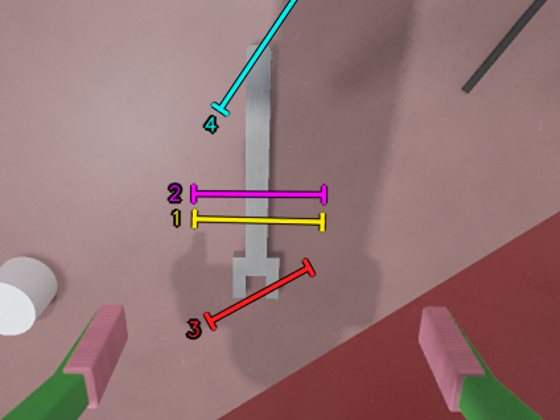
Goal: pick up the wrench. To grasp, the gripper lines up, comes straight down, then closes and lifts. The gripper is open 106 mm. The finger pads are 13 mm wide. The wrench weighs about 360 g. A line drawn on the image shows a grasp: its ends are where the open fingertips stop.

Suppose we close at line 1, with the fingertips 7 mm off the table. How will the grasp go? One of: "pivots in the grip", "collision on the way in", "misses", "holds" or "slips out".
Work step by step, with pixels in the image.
Open fingertips: (194, 218) and (322, 221)
Way in: clear.
The fingers overlap it by 3 mm from their tips.
Width at the pads: 17 mm
Once gripped, the pads press on it head-on.
Weight: about 360 g
Center of mass: (257, 194), 22 mm horizontally from the middle of where it's gripped
The pads can hold that.
Answer: holds
